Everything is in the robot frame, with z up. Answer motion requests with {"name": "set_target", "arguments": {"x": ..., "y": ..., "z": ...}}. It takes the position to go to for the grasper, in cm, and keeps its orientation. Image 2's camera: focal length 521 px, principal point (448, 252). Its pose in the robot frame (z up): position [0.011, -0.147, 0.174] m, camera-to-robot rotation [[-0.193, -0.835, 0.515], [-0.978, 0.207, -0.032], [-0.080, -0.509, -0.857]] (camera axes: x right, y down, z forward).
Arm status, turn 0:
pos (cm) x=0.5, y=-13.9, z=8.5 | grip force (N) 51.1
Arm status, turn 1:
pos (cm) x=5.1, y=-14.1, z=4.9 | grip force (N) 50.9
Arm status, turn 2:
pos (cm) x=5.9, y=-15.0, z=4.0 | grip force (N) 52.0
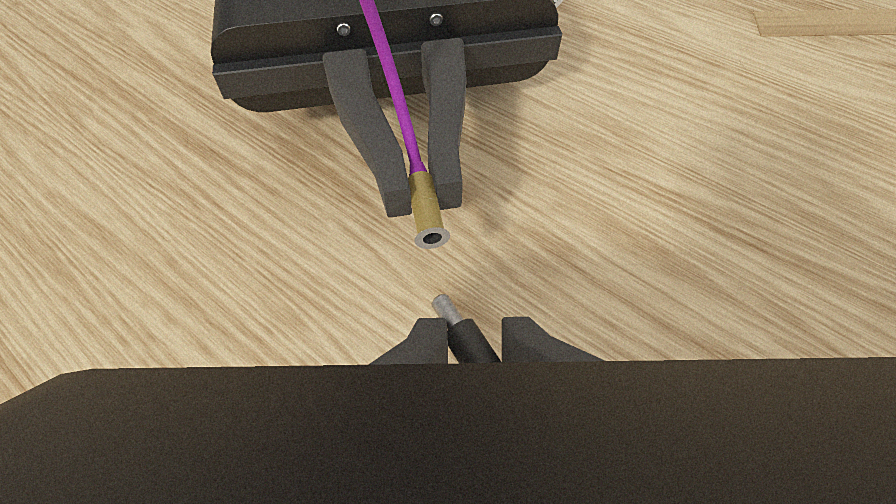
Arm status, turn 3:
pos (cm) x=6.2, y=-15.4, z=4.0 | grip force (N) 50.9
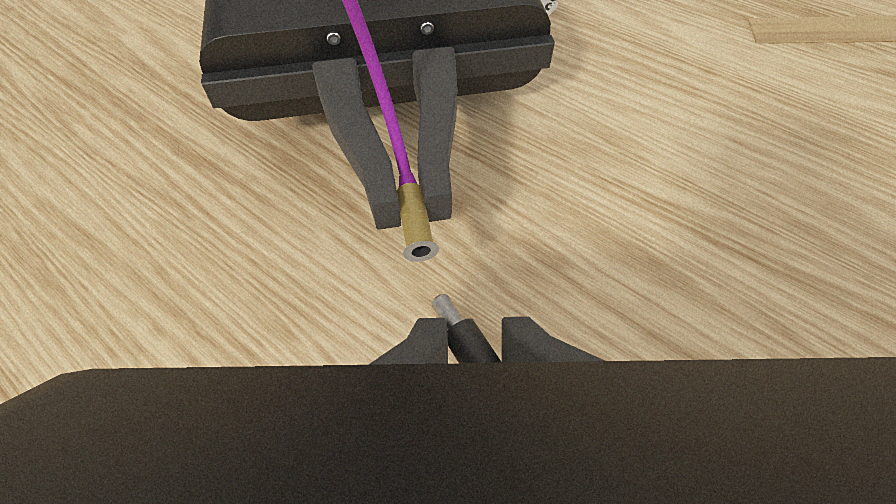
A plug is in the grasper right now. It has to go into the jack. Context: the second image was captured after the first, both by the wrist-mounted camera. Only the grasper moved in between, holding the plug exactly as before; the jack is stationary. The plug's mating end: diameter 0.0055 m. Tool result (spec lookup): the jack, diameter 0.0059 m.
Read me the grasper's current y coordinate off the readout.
-15.4
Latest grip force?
50.9 N
